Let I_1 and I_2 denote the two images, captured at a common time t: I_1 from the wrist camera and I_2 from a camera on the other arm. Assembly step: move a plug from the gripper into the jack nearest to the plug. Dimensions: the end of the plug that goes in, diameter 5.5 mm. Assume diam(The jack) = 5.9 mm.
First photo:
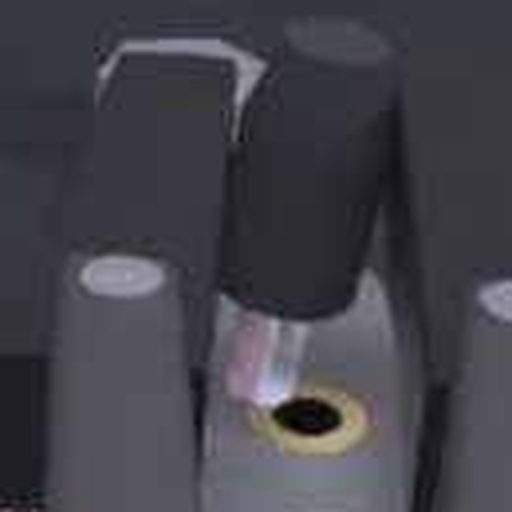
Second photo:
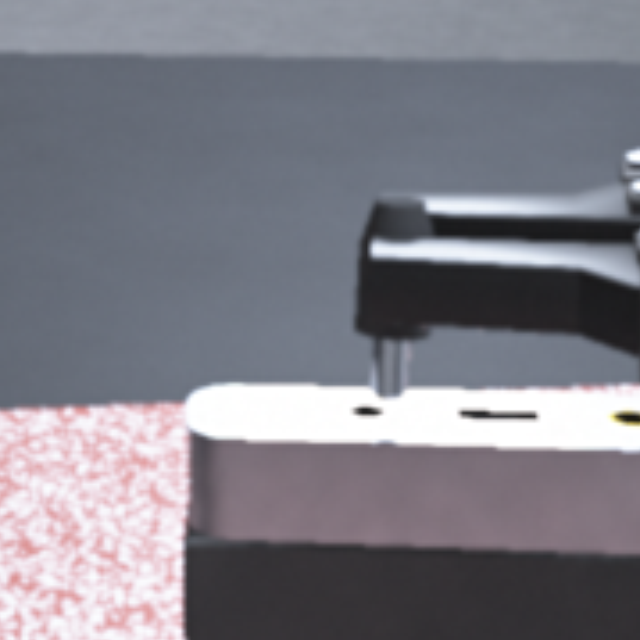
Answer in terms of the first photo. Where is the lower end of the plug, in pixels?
[257, 392]

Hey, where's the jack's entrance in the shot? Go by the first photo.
[307, 417]

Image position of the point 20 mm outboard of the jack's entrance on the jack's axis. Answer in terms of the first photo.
[332, 205]

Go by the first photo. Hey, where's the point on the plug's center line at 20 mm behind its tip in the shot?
[306, 179]

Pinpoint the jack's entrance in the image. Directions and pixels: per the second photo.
[367, 411]

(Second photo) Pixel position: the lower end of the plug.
[387, 398]

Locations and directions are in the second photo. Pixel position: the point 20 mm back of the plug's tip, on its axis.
[395, 274]

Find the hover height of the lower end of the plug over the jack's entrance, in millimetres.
4

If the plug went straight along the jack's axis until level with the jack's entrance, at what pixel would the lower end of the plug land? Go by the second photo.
[387, 423]

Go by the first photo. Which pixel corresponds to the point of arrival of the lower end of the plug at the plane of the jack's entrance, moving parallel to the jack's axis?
[253, 435]

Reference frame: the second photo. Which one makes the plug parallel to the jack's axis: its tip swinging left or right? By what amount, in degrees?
2.5 degrees right

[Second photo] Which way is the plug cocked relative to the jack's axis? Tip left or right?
Left

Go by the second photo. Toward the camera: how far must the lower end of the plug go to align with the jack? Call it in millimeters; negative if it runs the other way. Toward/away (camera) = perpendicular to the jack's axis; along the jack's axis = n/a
-5

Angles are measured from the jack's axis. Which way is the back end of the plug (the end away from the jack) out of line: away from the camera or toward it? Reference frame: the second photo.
Away from the camera

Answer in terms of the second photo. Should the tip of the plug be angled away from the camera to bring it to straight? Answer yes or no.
yes

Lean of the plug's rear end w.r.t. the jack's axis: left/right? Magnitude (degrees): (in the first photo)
5.8 degrees right
